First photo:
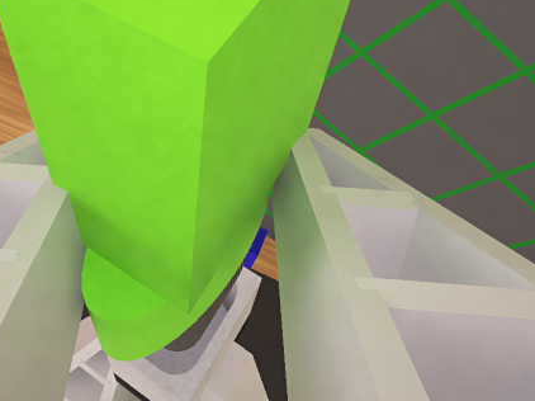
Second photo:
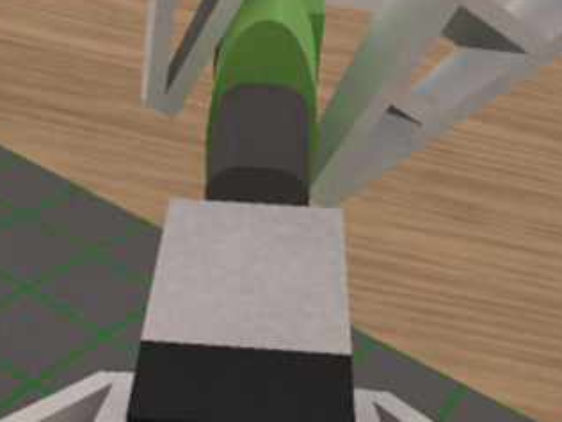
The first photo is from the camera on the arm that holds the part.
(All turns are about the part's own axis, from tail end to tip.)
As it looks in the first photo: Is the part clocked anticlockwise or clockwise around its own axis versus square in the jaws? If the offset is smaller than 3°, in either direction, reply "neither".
Clockwise

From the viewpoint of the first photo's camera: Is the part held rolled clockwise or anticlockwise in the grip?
Clockwise

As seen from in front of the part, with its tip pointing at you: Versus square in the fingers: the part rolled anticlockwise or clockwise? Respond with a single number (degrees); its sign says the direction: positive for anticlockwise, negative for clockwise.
30

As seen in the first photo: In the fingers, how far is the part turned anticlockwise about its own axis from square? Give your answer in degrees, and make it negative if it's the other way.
-30
